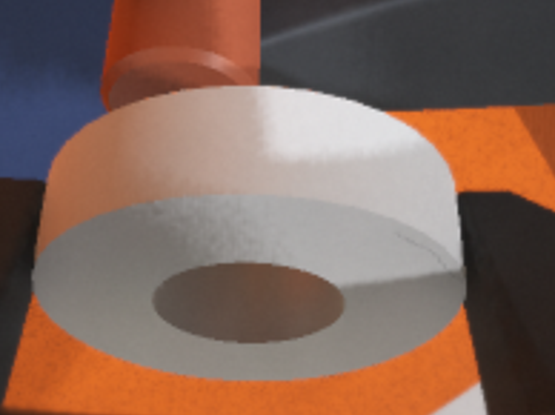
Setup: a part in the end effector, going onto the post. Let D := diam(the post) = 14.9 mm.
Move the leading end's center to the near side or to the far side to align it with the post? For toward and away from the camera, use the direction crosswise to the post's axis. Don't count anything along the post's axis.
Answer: Far side
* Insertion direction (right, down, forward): [0.02, -0.72, 0.69]
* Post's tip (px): (178,106)
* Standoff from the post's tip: 11 mm
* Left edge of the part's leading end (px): (49,195)
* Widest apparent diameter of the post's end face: 140 px
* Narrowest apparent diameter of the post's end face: 84 px
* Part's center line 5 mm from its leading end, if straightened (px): (249,260)
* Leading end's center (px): (250,208)
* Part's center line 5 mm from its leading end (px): (249,260)
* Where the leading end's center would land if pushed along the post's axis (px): (253,102)
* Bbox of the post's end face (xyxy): [108, 61, 248, 145]
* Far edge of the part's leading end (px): (240,295)
